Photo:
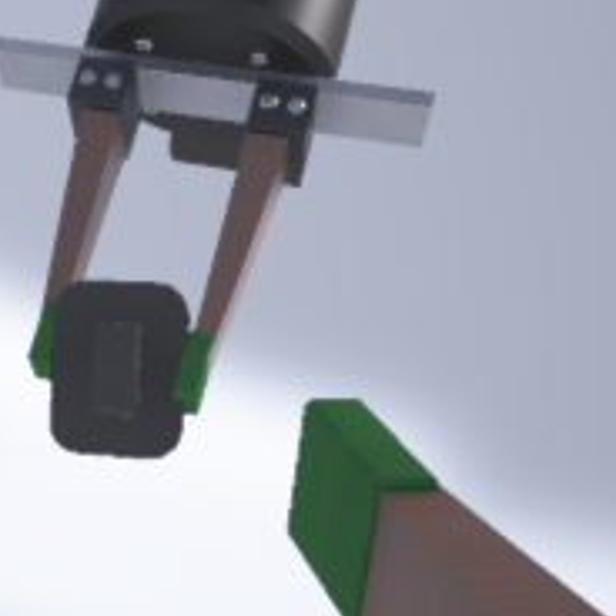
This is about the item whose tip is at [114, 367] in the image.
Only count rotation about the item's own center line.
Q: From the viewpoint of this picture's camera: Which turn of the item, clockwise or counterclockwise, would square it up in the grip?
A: clockwise

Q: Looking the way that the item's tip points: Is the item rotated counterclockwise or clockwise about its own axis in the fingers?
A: clockwise

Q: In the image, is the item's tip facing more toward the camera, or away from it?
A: toward

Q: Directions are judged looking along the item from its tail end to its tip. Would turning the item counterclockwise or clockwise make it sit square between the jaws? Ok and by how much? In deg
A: 9° counterclockwise

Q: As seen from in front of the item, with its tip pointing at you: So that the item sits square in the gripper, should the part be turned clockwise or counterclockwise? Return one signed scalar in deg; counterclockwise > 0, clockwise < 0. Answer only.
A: -9
